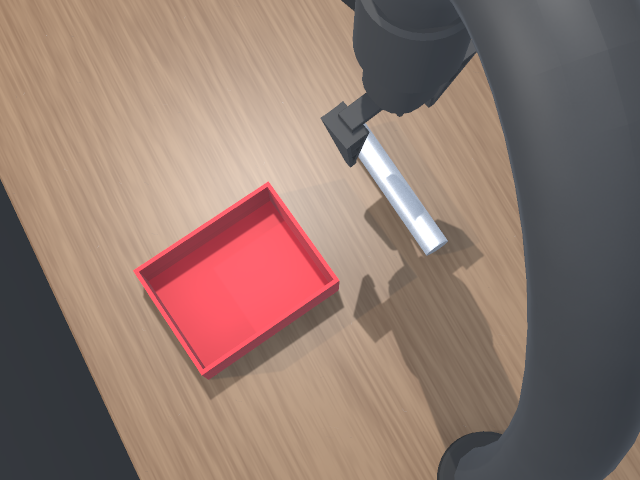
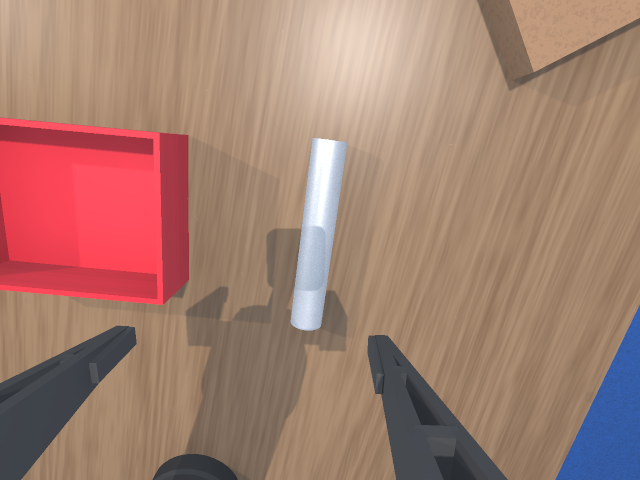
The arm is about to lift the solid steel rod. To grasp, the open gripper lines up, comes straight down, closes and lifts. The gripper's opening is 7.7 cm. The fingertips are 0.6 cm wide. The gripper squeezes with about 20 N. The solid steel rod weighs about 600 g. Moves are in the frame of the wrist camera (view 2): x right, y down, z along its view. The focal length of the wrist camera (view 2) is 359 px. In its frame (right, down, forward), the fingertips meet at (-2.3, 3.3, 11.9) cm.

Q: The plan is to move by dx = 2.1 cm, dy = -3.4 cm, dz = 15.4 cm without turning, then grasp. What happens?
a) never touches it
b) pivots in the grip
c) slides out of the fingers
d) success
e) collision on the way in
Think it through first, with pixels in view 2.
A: Open fingertips: (268, 236) and (369, 239)
Their height above the table: 2.2 cm
Way in: clear.
The fingers overlap it by 0.4 cm from their tips.
They meet a corner or a slope.
That's too steep for friction to hold.
Answer: c

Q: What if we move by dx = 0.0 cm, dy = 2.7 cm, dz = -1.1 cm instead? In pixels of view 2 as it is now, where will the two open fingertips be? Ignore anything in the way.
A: (118, 433) and (372, 443)

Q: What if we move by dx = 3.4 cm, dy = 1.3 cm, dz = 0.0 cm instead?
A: (239, 372) and (471, 381)
